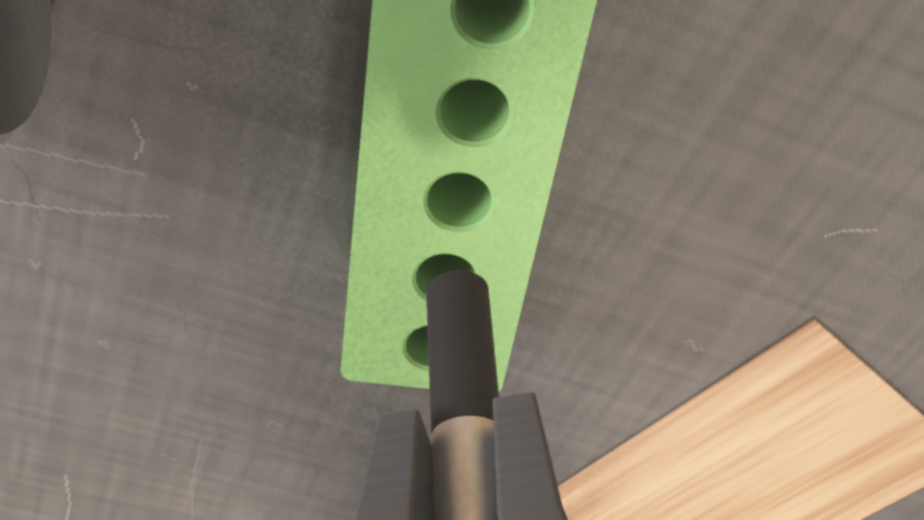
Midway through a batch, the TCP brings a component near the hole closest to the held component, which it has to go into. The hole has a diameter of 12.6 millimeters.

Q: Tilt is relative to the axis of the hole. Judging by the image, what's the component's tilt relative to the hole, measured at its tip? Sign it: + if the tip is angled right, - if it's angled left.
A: -3.2°
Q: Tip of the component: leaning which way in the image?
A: Left
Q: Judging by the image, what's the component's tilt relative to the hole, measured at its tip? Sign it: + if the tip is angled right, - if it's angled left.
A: -3.2°
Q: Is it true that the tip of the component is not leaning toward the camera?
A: No
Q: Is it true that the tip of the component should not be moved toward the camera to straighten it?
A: Yes
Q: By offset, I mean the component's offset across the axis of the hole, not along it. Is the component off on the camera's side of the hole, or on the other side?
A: the camera's side
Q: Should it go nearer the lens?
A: No
